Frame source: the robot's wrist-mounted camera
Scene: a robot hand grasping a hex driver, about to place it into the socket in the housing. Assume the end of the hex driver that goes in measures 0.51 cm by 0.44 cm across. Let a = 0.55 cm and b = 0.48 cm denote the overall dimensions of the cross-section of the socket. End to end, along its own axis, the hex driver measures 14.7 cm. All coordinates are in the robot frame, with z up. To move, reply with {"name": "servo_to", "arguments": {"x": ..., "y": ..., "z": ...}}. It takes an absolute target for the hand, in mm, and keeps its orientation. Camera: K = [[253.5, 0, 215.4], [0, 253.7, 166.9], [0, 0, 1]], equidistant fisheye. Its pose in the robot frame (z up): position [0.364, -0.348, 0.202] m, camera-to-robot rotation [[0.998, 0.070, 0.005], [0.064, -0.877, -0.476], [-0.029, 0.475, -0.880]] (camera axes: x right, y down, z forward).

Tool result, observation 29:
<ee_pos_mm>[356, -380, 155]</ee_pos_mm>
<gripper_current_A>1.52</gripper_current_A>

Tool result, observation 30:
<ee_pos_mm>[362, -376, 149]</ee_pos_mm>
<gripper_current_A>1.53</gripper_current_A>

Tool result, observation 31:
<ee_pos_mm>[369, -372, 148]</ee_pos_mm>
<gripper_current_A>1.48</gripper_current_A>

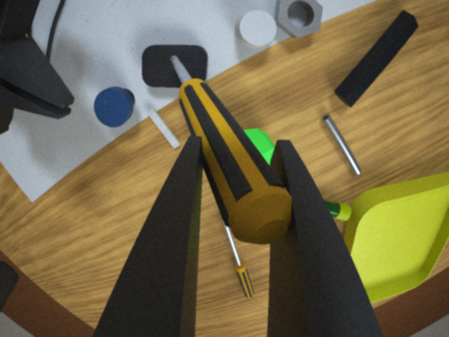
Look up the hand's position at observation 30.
[362, -376, 149]
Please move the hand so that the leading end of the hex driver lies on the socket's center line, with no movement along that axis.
{"name": "servo_to", "arguments": {"x": 371, "y": -385, "z": 148}}
